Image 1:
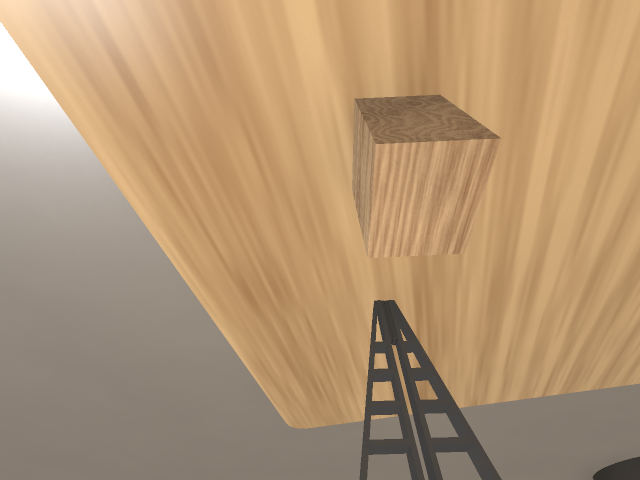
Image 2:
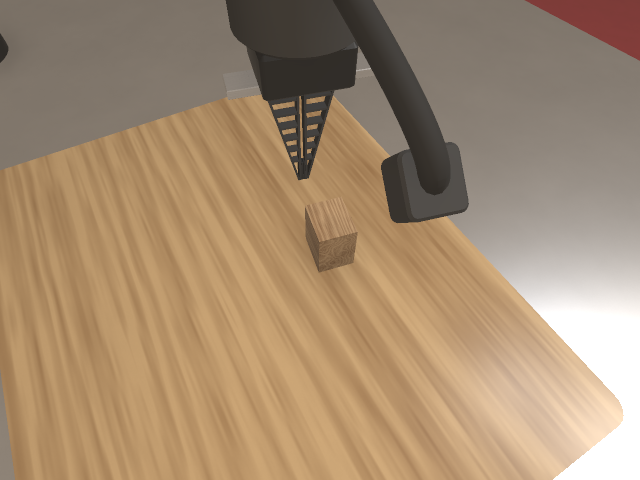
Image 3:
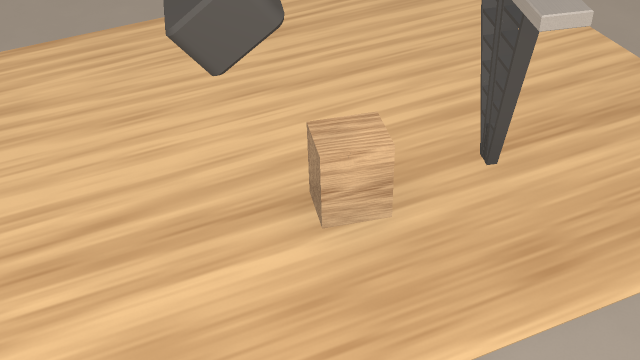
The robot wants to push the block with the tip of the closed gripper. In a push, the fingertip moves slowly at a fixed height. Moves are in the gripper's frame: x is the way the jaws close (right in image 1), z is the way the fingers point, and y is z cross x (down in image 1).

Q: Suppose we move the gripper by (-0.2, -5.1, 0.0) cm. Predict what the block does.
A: It slides along with almost no turn.

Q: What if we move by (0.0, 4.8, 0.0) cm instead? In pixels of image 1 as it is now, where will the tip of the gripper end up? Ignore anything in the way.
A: (372, 365)
